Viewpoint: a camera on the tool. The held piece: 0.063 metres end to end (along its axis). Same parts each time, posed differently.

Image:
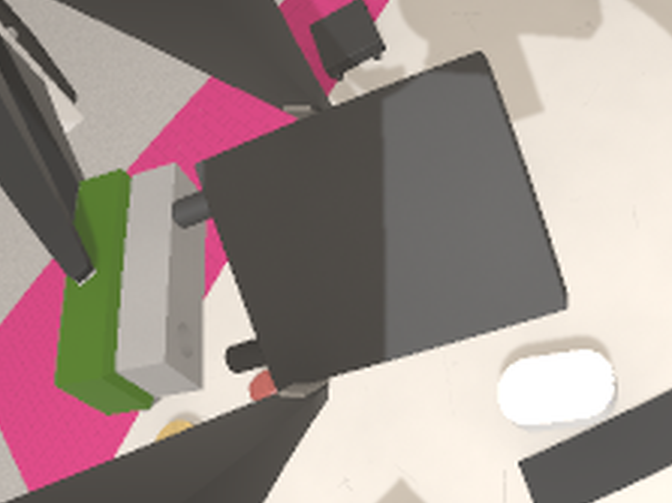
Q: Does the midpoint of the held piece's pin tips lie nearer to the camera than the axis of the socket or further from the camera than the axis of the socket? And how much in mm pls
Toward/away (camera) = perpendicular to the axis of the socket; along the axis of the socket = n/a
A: 3.2 mm nearer
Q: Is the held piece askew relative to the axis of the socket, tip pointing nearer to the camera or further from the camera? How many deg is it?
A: 5° further
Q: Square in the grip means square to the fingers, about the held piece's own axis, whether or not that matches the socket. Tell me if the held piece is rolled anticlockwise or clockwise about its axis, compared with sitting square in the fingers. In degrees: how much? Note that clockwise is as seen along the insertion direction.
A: 10° anticlockwise
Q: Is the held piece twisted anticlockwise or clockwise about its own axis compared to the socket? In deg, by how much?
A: 37° anticlockwise
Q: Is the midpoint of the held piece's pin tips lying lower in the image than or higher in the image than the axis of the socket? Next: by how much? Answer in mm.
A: 3.9 mm lower
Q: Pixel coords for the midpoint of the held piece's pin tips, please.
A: [204, 288]
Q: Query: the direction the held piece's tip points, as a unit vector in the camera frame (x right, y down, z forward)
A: [-0.90, 0.29, 0.33]

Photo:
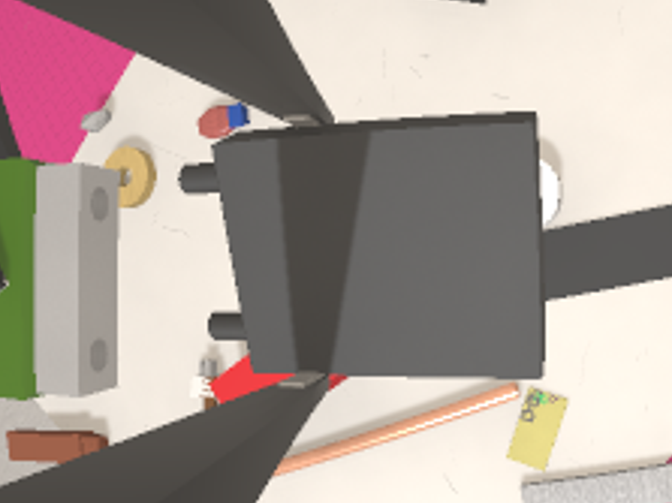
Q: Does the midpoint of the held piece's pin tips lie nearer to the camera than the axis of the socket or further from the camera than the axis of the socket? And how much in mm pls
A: 4.6 mm further
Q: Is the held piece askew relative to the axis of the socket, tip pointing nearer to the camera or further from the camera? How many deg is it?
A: 4° further
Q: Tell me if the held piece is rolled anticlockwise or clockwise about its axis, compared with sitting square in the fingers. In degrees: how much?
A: 21° anticlockwise
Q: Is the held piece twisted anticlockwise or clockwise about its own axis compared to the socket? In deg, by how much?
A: 21° anticlockwise
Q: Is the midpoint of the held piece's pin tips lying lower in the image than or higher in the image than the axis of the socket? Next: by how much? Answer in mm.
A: 5.1 mm higher
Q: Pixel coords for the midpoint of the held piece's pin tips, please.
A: [198, 255]
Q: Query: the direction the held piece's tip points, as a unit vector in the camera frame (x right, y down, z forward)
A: [-0.95, 0.01, 0.31]

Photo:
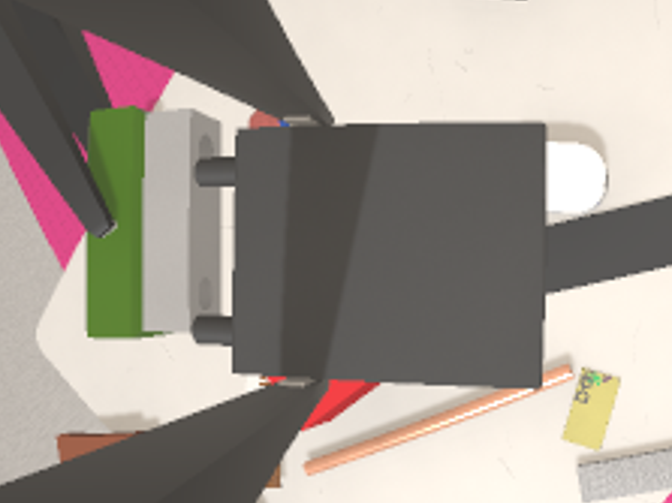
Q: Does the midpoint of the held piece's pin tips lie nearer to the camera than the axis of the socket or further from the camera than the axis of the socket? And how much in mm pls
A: 11.0 mm nearer
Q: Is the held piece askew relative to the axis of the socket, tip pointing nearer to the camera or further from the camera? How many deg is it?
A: 2° nearer
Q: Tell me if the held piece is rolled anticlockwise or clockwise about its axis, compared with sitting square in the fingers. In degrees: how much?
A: 0°
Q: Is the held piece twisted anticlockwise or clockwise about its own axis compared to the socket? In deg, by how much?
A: 2° anticlockwise
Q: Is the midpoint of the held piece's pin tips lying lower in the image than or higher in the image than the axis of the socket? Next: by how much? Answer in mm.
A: 5.7 mm lower
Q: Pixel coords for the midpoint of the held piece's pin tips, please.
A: [197, 250]
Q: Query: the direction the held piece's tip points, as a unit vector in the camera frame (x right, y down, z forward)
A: [-0.97, -0.03, 0.25]

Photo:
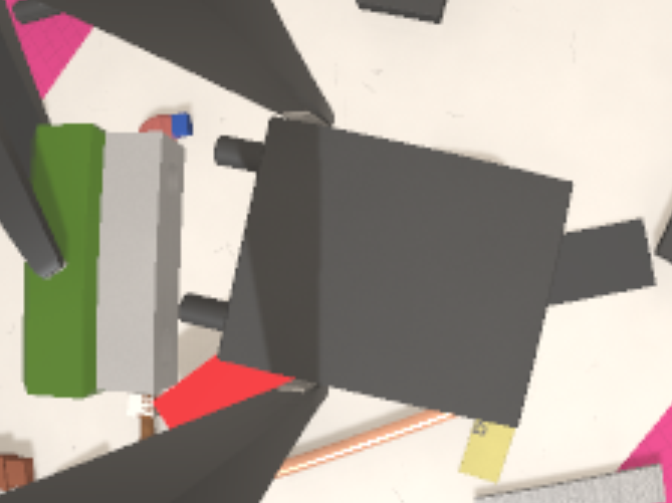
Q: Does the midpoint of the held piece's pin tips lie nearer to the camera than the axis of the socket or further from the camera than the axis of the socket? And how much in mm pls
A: 6.2 mm further
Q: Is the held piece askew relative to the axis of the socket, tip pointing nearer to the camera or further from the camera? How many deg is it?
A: 1° further
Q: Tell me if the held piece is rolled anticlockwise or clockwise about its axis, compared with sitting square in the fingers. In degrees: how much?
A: 1° clockwise
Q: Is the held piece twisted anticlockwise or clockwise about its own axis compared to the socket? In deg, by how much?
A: 2° anticlockwise
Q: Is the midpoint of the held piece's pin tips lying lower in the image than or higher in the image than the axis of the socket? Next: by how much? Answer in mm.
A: 6.5 mm higher
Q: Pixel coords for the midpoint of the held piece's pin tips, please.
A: [199, 227]
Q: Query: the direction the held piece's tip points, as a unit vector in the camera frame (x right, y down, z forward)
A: [-0.97, -0.22, 0.08]

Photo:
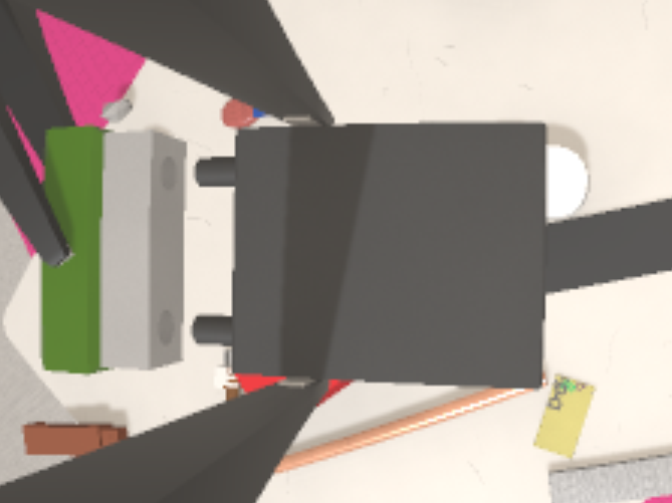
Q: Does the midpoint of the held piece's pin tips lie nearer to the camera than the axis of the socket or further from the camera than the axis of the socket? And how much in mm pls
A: 0.0 mm
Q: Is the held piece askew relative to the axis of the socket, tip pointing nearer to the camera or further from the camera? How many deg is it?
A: 0°
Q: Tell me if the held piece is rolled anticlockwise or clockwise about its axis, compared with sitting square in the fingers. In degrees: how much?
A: 0°
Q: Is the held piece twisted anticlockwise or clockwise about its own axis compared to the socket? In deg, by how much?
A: 0°
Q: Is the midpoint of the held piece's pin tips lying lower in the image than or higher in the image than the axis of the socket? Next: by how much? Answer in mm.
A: 0.0 mm
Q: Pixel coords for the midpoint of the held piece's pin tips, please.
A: [197, 250]
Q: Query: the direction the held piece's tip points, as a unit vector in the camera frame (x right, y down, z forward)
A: [-0.97, -0.03, 0.25]

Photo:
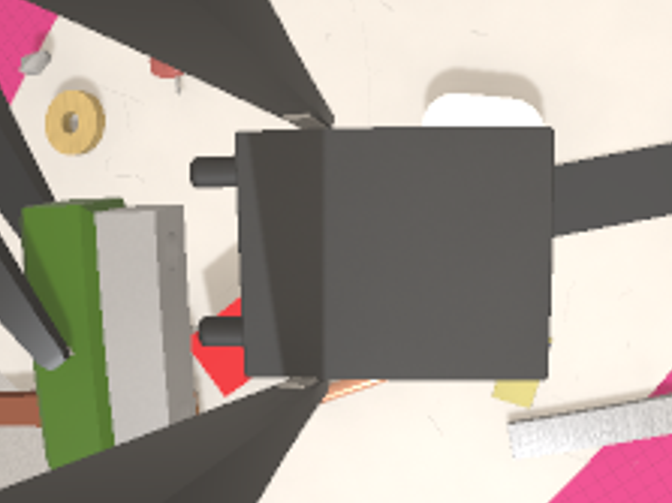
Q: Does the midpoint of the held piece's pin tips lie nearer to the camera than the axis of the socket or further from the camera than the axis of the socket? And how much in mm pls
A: 10.3 mm further
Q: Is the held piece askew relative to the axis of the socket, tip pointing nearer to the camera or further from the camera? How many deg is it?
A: 0°
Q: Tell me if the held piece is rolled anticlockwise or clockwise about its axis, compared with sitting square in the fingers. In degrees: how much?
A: 9° anticlockwise
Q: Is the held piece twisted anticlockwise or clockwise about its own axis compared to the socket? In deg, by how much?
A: 0°
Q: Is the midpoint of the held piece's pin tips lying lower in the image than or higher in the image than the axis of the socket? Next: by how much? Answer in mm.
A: 14.9 mm higher
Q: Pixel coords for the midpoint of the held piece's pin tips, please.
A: [196, 253]
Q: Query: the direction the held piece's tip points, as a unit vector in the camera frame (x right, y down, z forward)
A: [-0.99, 0.00, 0.12]

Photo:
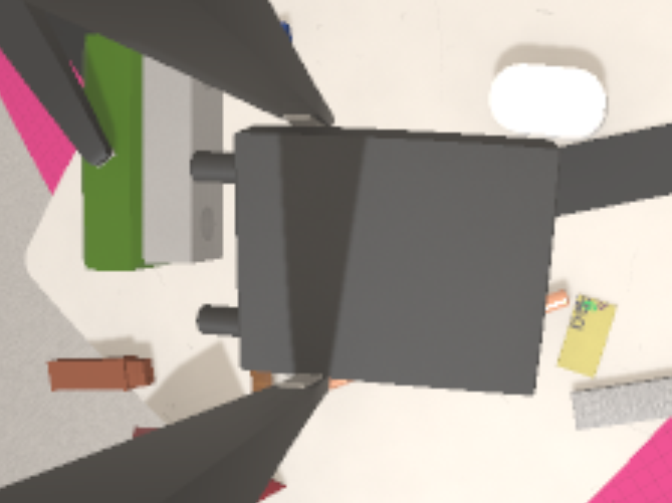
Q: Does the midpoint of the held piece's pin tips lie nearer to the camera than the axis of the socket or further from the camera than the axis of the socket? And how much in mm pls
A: 8.5 mm nearer
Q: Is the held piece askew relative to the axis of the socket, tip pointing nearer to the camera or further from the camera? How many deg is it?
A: 5° nearer
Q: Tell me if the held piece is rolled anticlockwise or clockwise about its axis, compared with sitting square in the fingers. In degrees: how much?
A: 17° anticlockwise
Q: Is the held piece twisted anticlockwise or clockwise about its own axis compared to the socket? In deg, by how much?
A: 13° anticlockwise
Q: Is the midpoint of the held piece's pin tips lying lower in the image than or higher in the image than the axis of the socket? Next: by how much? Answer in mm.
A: 18.4 mm lower
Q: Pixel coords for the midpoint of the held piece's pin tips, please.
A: [196, 244]
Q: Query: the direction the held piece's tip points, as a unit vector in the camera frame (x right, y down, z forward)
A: [-0.98, -0.08, 0.17]

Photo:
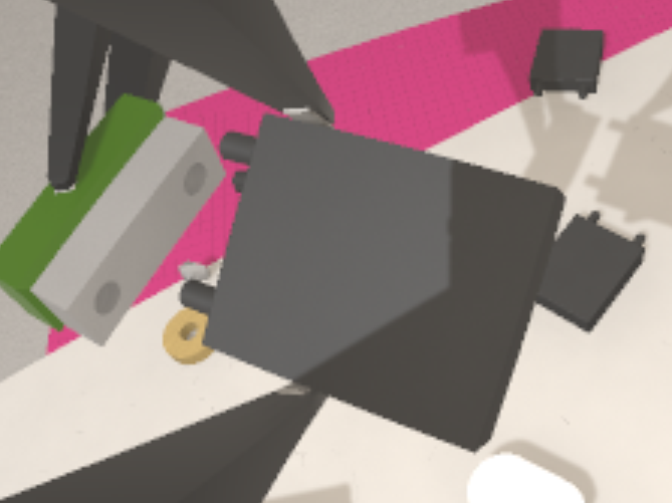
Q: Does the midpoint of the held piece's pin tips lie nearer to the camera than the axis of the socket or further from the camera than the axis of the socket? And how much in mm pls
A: 5.3 mm further
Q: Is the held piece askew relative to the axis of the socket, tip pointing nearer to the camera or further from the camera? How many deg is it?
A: 1° nearer
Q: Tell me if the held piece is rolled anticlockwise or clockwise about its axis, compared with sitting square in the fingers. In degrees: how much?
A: 1° clockwise
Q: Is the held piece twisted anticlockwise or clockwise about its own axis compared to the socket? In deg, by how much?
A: 32° anticlockwise
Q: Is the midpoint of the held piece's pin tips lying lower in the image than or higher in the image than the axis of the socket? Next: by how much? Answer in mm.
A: 7.1 mm higher
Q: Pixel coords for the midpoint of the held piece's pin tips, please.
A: [205, 218]
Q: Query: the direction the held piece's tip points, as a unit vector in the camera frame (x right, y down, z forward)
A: [-0.88, -0.30, 0.38]
